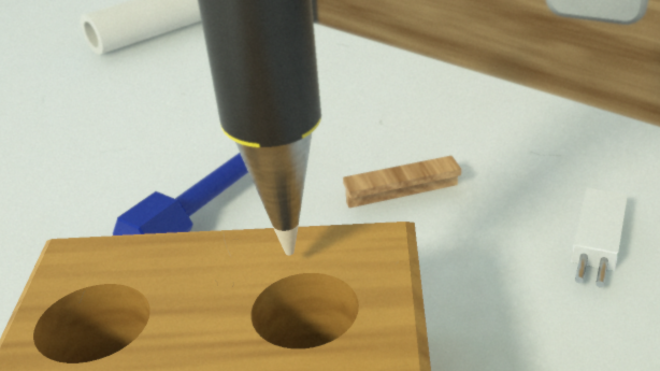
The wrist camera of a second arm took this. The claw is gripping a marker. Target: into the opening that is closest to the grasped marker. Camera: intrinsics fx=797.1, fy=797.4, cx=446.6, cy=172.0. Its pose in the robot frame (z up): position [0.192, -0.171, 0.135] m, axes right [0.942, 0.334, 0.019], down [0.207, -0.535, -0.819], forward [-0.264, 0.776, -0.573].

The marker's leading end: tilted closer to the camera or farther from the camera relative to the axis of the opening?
Farther
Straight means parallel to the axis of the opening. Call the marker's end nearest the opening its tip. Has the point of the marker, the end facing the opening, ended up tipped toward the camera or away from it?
Away from it
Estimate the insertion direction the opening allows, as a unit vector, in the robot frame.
[0.00, 0.00, -1.00]
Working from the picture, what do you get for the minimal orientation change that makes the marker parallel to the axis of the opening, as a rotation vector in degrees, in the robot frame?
[-3, -1, 0]
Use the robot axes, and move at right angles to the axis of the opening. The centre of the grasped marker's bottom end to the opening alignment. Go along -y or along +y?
-y
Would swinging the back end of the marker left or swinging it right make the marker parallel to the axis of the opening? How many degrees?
0°
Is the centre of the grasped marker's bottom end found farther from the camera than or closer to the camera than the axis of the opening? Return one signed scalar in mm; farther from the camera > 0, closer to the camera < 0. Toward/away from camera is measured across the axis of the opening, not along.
11
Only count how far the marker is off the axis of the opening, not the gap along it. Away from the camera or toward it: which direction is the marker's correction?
Toward the camera.
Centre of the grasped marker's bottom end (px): (289, 252)
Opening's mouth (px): (305, 308)
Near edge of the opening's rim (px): (310, 348)
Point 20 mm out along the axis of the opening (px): (295, 219)
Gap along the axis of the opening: 4 mm
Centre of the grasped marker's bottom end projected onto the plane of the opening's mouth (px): (291, 267)
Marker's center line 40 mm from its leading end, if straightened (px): (265, 56)
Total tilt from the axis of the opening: 3°
